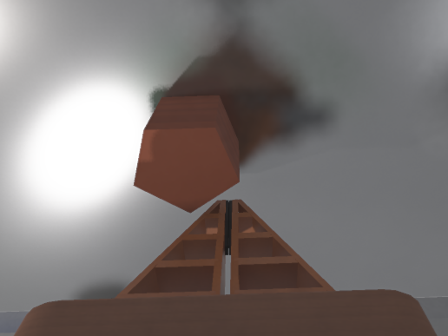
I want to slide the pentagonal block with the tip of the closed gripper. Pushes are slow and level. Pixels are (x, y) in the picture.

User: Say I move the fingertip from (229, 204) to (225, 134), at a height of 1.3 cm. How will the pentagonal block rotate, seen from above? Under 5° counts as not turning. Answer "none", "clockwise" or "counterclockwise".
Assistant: counterclockwise
